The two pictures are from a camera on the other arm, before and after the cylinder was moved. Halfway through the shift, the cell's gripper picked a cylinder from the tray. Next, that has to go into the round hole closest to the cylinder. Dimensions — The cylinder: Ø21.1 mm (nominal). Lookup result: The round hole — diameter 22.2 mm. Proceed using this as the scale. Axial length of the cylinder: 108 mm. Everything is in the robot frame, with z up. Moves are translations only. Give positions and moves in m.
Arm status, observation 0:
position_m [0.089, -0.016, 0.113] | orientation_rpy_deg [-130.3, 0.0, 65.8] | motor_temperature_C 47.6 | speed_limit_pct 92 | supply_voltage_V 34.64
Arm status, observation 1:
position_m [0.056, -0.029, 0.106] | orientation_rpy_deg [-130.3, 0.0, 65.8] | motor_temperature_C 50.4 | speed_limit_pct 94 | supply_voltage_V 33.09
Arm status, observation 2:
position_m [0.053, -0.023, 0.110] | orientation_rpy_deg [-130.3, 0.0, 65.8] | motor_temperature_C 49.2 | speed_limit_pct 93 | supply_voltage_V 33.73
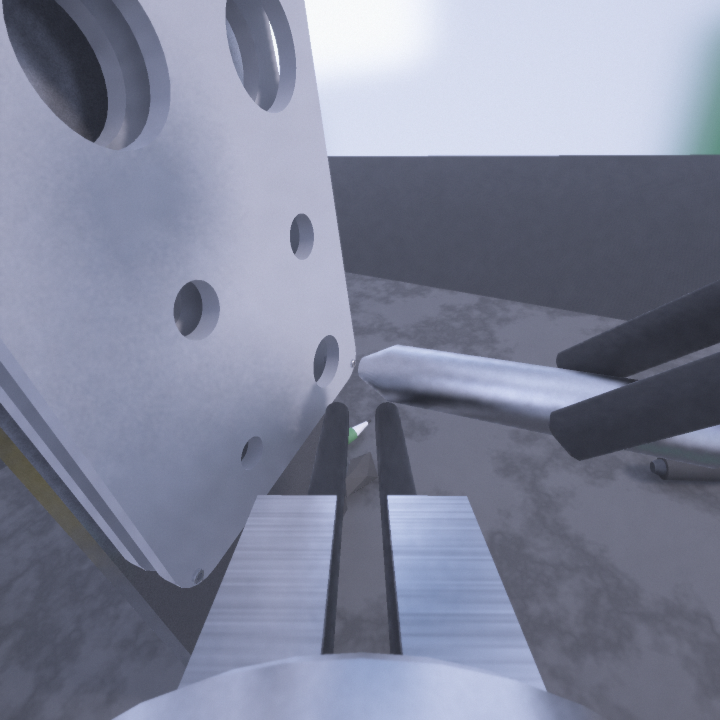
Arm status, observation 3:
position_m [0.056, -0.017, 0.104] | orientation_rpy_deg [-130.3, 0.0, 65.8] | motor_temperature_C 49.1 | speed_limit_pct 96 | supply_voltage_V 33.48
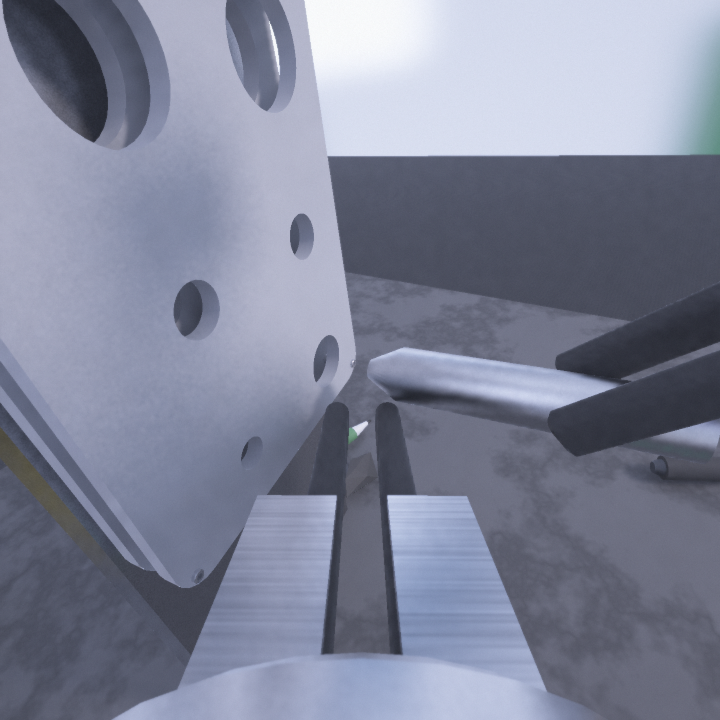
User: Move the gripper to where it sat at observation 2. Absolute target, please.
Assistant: [0.053, -0.023, 0.110]
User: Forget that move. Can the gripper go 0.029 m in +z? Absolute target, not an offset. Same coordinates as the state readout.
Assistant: [0.056, -0.017, 0.133]
